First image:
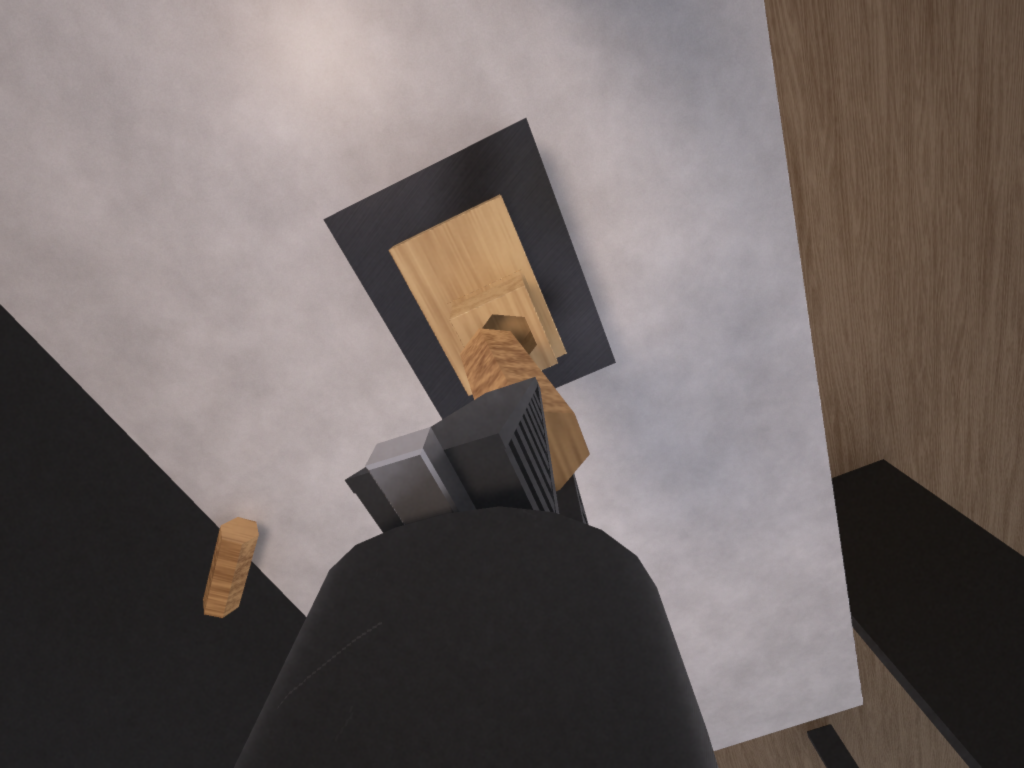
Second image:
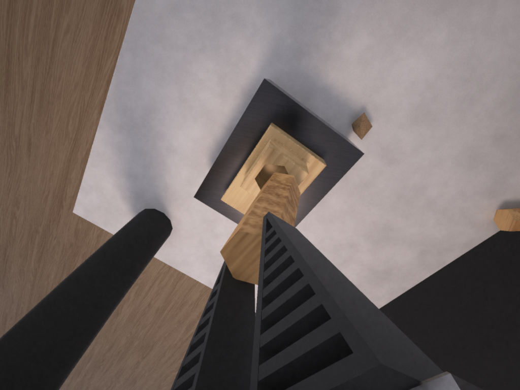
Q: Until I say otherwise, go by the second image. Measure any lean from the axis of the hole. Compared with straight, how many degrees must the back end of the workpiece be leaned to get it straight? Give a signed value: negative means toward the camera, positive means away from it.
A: +4°

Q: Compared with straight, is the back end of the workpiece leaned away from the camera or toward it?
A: Toward the camera

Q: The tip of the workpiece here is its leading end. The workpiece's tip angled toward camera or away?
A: away

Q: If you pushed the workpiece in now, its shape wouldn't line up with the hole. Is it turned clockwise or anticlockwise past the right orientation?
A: It's turned clockwise past it.

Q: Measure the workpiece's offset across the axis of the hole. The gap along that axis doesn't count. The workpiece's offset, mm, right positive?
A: 8 mm

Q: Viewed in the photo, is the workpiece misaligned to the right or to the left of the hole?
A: Right

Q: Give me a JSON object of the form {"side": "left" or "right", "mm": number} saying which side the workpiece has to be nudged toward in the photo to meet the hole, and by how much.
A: {"side": "left", "mm": 8}

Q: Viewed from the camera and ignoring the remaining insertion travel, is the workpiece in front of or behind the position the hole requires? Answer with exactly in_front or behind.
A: behind

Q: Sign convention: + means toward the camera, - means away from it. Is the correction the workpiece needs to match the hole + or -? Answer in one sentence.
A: The correction is +.

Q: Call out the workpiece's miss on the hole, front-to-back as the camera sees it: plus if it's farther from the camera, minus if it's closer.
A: +4 mm

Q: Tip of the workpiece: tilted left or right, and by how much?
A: Right by 7°

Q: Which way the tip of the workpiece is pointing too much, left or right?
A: It points too much to the right.

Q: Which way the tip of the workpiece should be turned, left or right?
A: It should be turned to the left.
